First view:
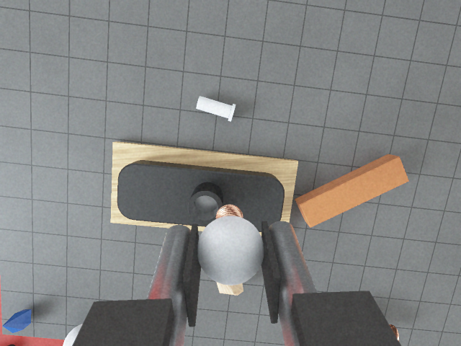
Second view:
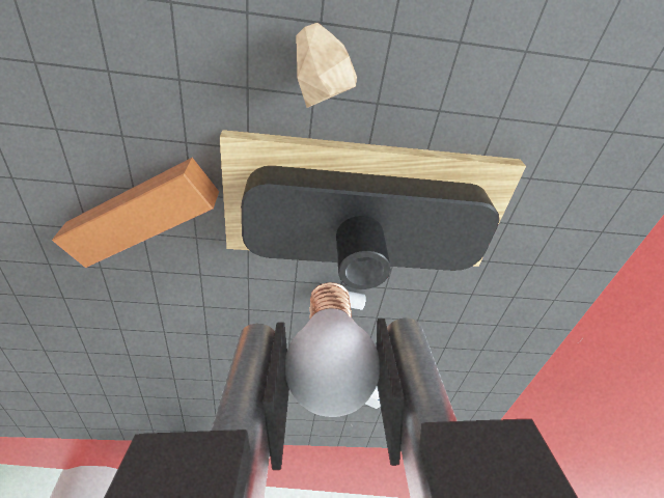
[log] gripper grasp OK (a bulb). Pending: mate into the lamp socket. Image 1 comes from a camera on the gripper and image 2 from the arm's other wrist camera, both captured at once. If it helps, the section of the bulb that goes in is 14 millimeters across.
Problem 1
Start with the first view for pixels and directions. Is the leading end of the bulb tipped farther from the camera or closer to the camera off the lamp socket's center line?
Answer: Closer
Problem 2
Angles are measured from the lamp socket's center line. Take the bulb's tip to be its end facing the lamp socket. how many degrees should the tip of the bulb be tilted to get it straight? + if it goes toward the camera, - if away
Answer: -7°
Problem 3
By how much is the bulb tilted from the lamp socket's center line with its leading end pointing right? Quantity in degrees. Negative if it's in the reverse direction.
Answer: -1
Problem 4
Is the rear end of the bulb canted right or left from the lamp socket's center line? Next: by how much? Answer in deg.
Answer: Right, 1°
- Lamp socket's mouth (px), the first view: (205, 208)
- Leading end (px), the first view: (229, 216)
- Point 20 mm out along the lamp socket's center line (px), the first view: (202, 220)
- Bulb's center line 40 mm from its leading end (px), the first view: (231, 263)
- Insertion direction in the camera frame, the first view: [-0.02, -0.19, 0.98]
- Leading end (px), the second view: (329, 296)
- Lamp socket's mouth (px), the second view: (364, 271)
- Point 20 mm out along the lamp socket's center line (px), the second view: (370, 312)
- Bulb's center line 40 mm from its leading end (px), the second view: (333, 393)
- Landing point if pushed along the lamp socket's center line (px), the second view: (329, 271)
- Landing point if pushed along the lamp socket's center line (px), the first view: (229, 208)
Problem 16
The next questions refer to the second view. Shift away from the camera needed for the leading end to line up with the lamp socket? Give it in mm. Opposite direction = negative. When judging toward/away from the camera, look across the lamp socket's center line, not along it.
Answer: 1.5
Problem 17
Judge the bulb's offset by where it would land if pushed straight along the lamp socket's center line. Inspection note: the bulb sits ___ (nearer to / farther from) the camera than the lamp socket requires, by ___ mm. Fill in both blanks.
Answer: Nearer to, 1.5 mm
